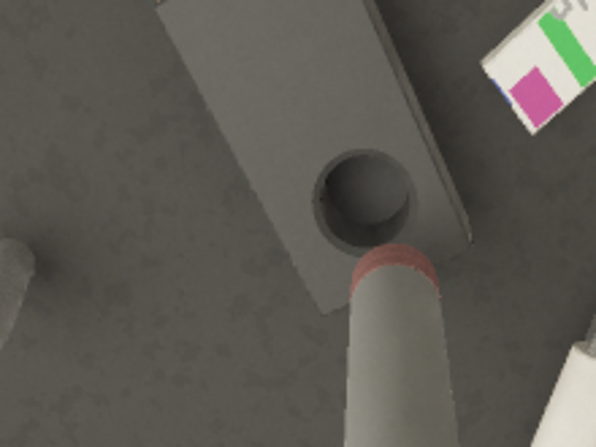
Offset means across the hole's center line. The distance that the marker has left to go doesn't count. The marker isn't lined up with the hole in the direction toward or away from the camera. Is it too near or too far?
Too far

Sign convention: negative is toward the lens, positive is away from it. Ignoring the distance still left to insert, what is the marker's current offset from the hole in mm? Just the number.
11.4

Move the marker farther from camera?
No

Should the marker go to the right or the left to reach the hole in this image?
The left

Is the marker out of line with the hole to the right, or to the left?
right

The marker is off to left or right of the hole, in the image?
Right
